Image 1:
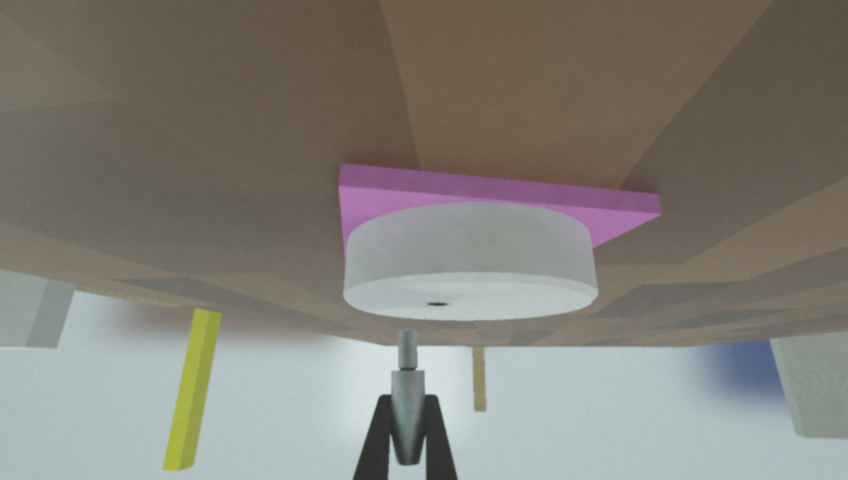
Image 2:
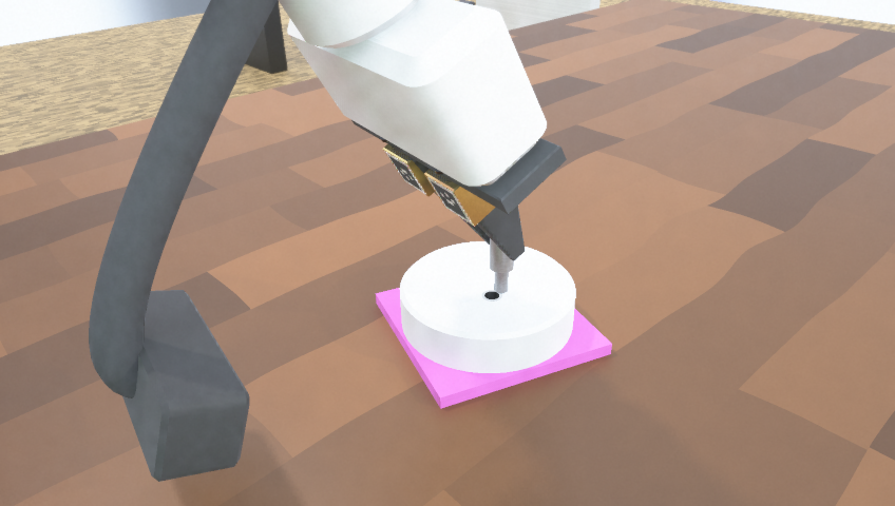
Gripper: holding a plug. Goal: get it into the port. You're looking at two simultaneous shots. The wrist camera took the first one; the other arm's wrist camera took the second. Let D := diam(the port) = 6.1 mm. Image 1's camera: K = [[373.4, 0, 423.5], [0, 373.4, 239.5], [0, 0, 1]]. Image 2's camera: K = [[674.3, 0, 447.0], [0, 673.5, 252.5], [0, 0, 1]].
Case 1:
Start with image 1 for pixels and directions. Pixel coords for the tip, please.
(407,329)
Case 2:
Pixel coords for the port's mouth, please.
(437,304)
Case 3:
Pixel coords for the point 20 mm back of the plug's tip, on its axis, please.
(408,406)
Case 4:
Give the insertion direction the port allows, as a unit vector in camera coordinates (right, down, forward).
[0.01, -0.95, 0.32]
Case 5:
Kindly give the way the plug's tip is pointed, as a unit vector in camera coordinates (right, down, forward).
[-0.02, -0.95, 0.30]
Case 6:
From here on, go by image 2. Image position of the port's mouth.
(491,295)
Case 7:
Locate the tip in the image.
(501,291)
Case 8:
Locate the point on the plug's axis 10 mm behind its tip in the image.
(501,269)
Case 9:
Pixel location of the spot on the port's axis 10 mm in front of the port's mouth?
(492,274)
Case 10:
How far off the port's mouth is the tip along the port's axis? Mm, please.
7.5 mm
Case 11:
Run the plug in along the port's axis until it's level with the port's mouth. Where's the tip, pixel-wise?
(500,307)
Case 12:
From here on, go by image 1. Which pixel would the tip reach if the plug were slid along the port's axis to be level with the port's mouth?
(408,302)
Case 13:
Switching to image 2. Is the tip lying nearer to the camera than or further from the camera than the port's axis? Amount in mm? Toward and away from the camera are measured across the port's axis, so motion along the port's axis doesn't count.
8.0 mm nearer
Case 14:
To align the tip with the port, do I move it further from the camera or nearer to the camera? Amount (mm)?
8.0 mm further
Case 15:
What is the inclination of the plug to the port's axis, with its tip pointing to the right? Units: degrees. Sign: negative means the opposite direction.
0
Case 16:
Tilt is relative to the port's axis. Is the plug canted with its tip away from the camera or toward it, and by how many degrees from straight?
Tip toward the camera, 2°
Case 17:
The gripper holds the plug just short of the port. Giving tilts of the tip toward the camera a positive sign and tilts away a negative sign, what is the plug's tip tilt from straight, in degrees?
+2°
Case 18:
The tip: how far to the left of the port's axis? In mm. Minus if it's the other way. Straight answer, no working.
-3.6
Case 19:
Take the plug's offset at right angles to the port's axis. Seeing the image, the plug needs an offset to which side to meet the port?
The left
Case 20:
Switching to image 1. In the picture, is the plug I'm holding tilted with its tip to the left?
Yes
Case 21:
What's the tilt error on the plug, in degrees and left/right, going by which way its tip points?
2° left
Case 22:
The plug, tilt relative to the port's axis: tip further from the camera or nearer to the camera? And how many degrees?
1 degree nearer
